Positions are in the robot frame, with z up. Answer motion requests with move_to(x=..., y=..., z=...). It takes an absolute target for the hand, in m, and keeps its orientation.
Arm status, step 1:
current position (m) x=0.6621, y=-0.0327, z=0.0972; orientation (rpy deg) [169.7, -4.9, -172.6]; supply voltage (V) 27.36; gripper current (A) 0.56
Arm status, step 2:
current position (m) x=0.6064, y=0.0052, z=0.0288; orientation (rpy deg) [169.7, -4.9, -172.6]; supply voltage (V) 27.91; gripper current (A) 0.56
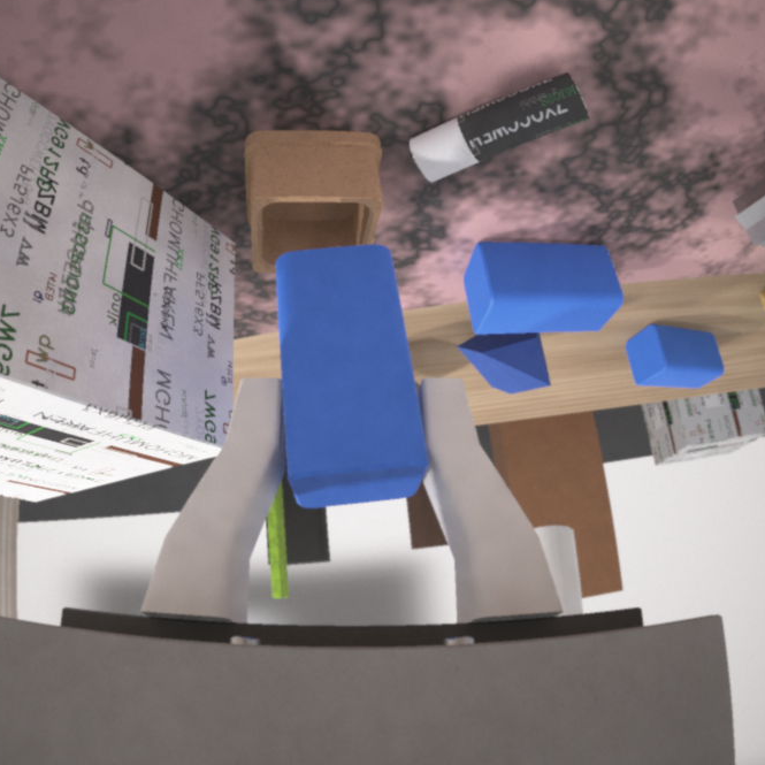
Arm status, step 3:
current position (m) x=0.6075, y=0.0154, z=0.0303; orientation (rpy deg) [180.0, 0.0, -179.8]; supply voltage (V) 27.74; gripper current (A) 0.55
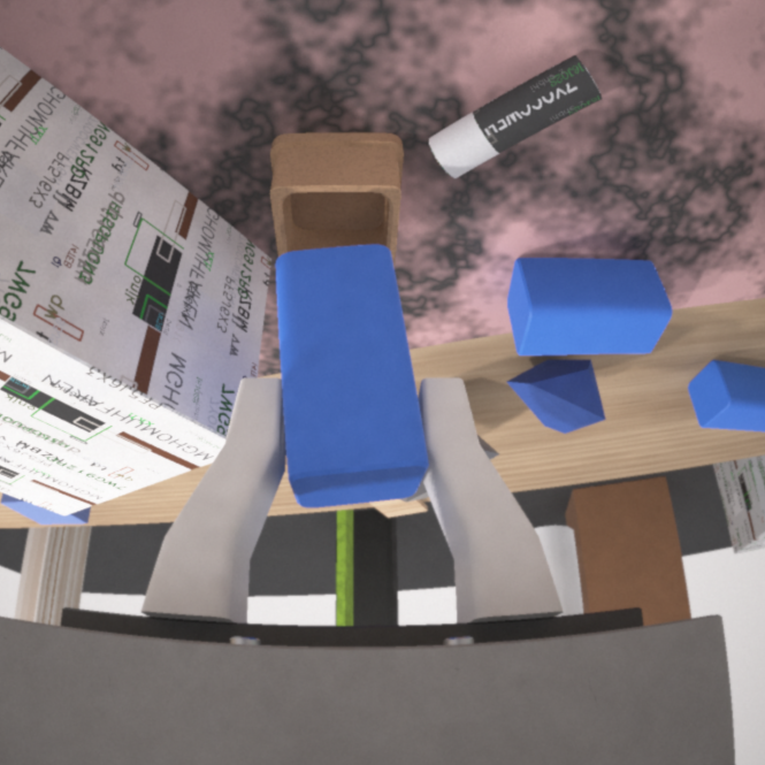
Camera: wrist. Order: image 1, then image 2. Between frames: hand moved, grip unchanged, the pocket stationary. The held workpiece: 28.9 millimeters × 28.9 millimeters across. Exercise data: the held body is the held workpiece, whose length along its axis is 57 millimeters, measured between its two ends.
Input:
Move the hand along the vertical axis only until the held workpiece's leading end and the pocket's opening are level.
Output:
move_to(x=0.6075, y=0.0154, z=0.0107)
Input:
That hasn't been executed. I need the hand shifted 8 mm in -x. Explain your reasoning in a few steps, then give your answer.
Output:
Now at x=0.6075, y=0.0154, z=0.0303
Move by x=-0.0080, y=0.0000, z=0.0000
x: 0.6075 - 0.0080 = 0.5995
y: 0.0154 + 0.0000 = 0.0154
z: 0.0303 + 0.0000 = 0.0303
Final answer: move_to(x=0.5995, y=0.0154, z=0.0303)
